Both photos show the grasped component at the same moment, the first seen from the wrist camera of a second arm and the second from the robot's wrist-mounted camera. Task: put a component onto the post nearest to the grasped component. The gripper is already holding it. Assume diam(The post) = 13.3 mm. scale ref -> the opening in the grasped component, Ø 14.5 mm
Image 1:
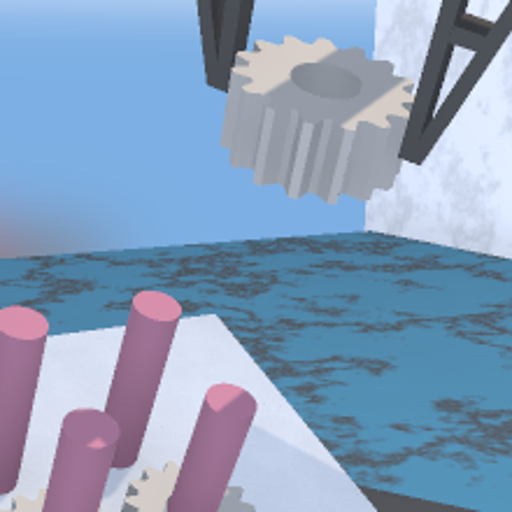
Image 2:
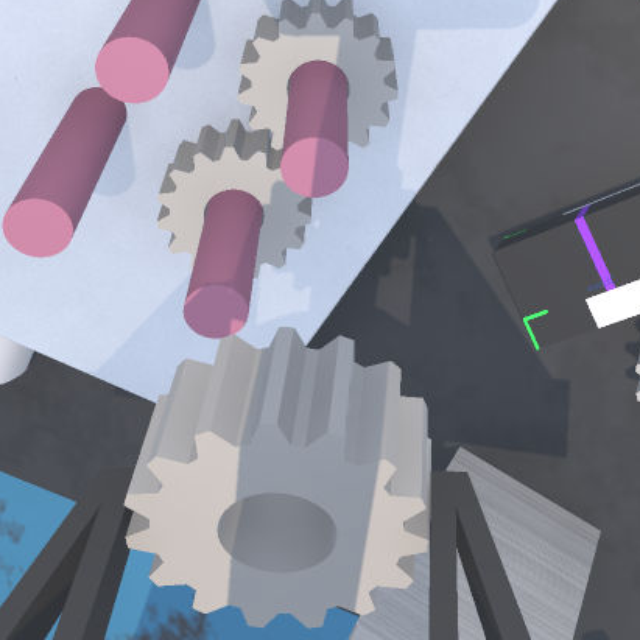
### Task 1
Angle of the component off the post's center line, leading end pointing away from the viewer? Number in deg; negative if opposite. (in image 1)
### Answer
+4
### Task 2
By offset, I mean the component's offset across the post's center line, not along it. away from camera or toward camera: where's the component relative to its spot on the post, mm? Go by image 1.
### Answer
toward camera, 3.4 mm
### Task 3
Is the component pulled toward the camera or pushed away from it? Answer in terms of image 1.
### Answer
pulled
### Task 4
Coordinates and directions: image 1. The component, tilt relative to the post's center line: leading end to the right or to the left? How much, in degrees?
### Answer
6 deg right
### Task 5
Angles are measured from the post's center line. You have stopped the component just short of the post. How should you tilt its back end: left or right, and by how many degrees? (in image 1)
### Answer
Right, 6°
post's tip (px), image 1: [231, 400]
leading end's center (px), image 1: [310, 153]
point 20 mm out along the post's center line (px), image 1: [254, 337]
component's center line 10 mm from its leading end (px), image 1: [320, 107]
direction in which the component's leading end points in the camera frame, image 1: [-0.15, 0.69, 0.71]
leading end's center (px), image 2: [293, 432]
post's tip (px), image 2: [314, 167]
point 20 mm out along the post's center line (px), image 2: [312, 220]
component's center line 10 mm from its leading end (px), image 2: [283, 494]
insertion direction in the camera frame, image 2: [-0.09, -0.39, 0.92]
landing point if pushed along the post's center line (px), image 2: [308, 185]
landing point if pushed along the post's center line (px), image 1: [220, 405]
